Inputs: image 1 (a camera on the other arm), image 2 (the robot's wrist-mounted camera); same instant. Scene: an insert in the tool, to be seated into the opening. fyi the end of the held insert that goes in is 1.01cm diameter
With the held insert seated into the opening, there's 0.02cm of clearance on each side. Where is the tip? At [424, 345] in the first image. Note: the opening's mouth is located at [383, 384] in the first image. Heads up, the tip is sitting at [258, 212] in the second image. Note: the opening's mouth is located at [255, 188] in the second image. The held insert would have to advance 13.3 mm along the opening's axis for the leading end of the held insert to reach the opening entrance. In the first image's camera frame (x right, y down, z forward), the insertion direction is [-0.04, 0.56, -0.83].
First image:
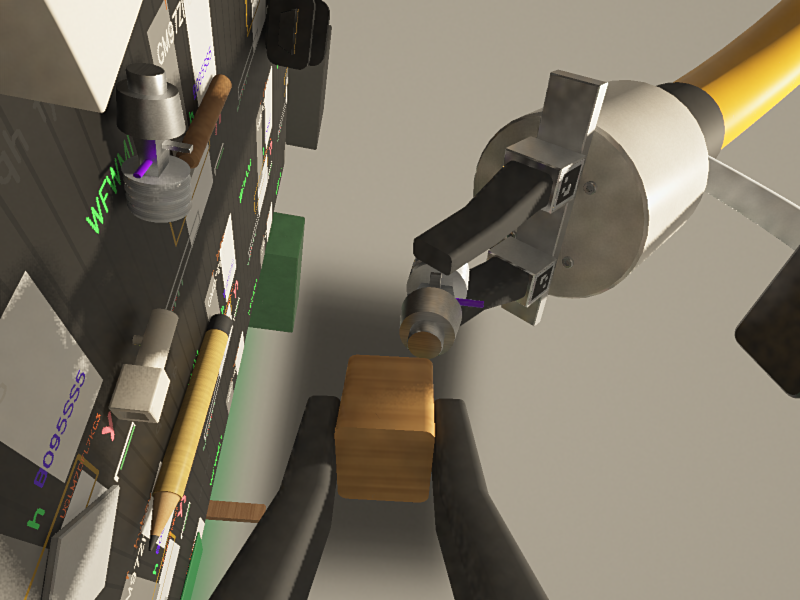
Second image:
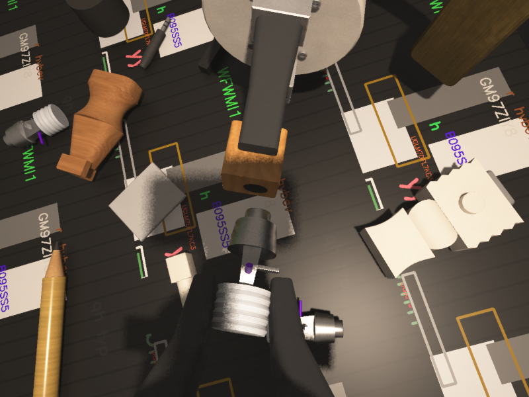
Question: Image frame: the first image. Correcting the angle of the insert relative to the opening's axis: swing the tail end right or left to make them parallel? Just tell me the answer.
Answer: left

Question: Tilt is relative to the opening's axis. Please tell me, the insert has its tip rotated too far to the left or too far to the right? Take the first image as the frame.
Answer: Too far to the left.

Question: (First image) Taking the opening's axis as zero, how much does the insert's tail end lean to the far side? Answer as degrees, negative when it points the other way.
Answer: 0

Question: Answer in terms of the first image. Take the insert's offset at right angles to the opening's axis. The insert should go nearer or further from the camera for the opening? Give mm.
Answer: Further, 3.0 mm.
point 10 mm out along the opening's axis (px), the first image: [386, 359]
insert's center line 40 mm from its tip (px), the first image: [439, 275]
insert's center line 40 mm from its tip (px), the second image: [240, 318]
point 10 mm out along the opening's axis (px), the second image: [251, 210]
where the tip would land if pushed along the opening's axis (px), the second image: [263, 181]
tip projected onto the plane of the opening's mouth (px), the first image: [424, 377]

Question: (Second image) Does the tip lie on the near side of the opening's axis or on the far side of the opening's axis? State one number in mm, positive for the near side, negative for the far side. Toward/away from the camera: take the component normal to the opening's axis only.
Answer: 10.5

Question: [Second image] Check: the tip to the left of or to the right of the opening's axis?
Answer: right

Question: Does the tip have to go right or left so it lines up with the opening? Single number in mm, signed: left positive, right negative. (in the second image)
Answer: 2.9
